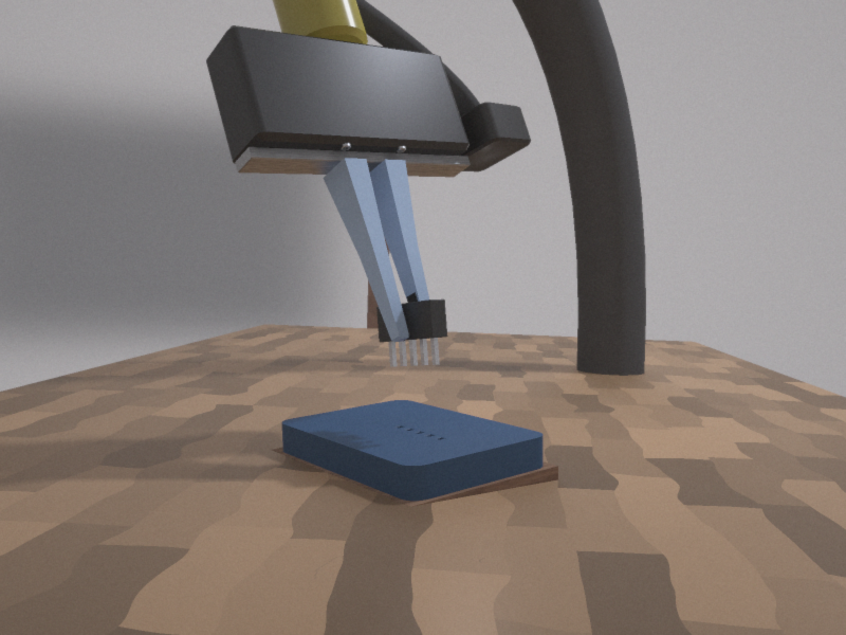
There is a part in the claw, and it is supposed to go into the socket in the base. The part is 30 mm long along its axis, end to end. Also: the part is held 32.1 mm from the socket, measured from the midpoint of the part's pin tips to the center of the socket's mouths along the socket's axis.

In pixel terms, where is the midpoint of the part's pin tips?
(414, 365)
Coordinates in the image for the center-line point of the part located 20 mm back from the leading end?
(411, 324)
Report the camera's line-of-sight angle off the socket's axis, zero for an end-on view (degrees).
76°
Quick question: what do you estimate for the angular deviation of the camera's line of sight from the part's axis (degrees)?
89°
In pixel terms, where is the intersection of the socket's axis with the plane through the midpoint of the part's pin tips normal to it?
(417, 366)
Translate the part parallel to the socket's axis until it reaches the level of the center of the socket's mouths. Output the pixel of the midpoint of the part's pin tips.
(416, 431)
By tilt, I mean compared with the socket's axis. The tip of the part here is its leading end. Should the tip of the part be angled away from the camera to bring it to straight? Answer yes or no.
yes
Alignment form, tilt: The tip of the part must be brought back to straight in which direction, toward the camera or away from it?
The tip must be brought back 8° away from the camera.
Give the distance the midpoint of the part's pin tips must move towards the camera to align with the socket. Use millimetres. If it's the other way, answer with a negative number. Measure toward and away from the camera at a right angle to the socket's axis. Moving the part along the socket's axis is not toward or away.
+2.1
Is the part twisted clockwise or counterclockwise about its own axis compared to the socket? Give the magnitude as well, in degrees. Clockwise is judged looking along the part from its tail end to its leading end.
counterclockwise, 3°
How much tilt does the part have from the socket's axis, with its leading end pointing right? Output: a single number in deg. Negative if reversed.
+3
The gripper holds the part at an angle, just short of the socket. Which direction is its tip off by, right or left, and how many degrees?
Right, 3 degrees
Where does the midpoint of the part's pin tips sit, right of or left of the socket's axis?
left
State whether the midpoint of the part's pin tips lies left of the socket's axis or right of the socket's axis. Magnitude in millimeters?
left, 1.5 mm
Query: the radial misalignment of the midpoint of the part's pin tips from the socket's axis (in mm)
2.6 mm
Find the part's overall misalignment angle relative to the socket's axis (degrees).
9°
